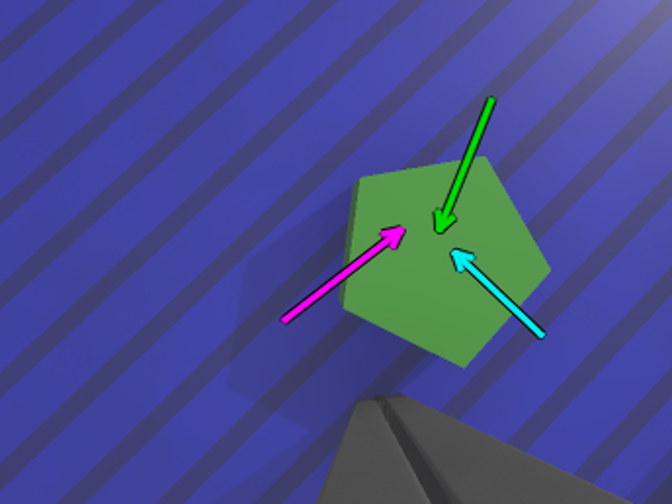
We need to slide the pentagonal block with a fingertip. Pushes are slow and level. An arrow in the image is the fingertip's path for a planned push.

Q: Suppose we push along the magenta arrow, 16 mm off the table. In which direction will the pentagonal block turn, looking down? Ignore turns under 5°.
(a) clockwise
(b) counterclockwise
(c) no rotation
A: a

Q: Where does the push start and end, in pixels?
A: From [284, 320] to [400, 230]
